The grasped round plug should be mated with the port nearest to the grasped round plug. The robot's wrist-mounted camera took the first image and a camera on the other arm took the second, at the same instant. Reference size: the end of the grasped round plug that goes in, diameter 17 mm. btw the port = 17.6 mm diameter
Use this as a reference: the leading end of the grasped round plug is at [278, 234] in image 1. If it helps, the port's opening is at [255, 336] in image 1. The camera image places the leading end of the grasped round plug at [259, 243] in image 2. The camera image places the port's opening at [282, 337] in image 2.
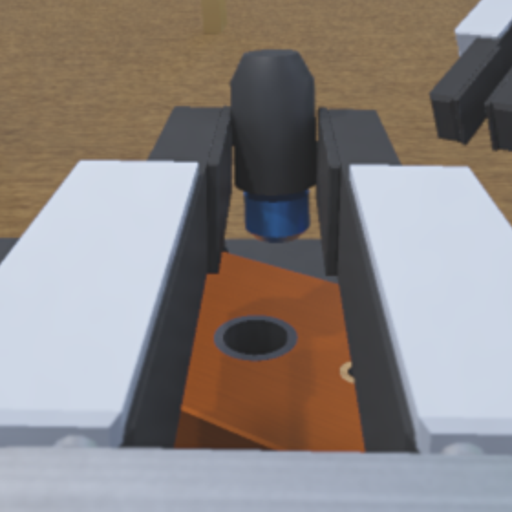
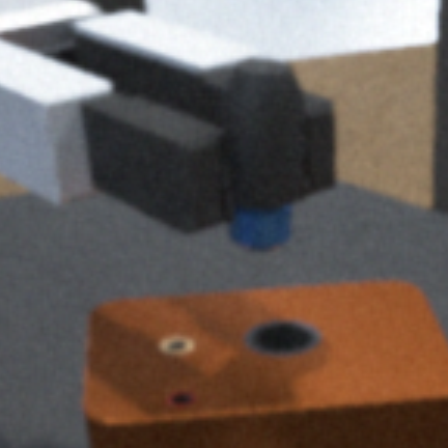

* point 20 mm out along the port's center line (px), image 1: [255, 267]
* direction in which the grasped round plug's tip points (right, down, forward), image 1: [0.04, 0.99, 0.16]
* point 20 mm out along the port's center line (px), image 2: [280, 273]
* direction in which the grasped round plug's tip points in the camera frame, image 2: [-0.05, 0.81, 0.58]
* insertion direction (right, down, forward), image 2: [0.02, 0.82, 0.57]
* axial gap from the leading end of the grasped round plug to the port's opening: 30.1 mm
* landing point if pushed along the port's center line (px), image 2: [263, 341]
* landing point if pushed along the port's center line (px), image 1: [277, 340]
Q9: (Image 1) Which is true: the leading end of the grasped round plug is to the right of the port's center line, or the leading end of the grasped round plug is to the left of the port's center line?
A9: right
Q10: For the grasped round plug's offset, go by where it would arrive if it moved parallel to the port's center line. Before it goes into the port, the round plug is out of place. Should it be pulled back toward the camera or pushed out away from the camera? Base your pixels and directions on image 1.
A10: Pushed out
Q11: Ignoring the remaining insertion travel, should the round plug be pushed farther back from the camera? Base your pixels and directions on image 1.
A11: Yes.
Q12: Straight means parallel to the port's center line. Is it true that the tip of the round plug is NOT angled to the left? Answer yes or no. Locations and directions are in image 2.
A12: no
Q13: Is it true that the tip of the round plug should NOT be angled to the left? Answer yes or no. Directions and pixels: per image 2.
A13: yes
